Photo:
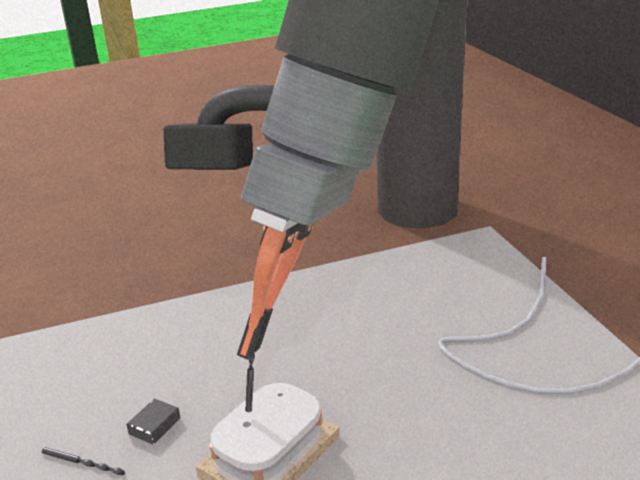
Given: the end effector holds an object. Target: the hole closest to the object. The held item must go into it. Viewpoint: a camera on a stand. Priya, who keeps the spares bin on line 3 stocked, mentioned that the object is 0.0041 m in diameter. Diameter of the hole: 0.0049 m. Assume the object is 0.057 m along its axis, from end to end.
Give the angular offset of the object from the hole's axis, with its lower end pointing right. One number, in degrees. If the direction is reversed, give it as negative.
-9
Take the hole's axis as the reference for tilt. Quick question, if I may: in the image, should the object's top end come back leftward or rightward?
It should come back 9° leftward.
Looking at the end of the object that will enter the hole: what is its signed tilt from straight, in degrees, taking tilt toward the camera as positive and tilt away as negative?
17°
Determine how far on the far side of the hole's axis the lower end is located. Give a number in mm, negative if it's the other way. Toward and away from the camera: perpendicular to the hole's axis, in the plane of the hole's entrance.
5.8
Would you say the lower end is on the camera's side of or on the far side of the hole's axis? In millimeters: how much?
5.8 mm to the far side
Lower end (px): [248, 411]
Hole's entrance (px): [246, 424]
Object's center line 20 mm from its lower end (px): [250, 378]
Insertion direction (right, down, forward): [0.05, 0.86, 0.50]
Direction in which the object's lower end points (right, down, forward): [-0.06, 0.98, 0.20]
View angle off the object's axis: 66 degrees
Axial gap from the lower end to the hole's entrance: 4.3 mm
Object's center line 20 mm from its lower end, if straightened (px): [245, 384]
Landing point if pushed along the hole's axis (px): [249, 416]
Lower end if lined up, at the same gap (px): [245, 418]
